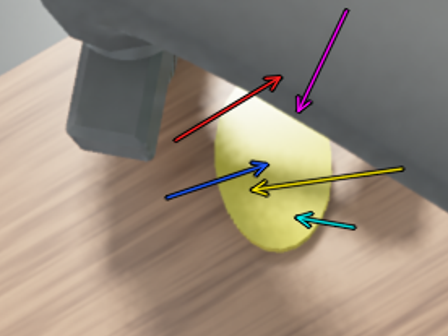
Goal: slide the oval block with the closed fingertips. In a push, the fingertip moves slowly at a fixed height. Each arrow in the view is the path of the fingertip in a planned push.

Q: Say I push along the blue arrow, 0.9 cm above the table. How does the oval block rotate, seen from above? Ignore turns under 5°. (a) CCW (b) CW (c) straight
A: c
